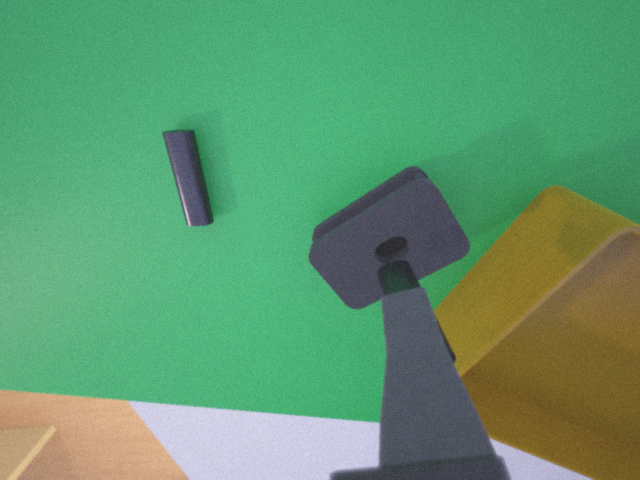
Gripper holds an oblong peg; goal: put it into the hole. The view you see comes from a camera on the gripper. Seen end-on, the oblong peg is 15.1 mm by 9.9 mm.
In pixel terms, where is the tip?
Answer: [393, 270]
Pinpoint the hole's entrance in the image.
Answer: [392, 250]
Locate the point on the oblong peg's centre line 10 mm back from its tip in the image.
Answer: [399, 285]
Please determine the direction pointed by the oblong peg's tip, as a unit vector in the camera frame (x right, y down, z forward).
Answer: [-0.04, -0.51, 0.86]
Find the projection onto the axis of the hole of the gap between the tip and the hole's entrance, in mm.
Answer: 11.8
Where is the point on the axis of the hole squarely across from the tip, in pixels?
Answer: [395, 263]
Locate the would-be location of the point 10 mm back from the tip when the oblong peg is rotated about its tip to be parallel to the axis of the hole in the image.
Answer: [397, 284]
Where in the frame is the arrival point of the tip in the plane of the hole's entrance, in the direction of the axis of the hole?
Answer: [390, 257]
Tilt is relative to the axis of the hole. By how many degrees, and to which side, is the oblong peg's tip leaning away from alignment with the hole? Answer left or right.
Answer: 5 degrees, left
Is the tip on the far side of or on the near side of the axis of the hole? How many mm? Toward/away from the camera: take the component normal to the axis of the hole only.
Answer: 3.4 mm to the far side
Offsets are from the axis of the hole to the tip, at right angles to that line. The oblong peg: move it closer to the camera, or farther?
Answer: Closer
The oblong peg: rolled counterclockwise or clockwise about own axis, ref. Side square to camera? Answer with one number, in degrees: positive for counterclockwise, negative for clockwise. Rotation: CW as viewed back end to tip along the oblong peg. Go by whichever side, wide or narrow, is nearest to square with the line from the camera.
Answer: -3
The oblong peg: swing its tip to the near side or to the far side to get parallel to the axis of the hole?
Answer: far side
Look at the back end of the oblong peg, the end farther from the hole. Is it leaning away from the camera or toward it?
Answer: Away
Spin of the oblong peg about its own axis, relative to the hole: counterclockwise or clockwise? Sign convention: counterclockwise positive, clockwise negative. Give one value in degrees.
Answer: -15
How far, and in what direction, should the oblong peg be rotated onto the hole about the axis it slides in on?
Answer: 15 degrees counterclockwise
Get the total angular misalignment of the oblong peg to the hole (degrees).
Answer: 7
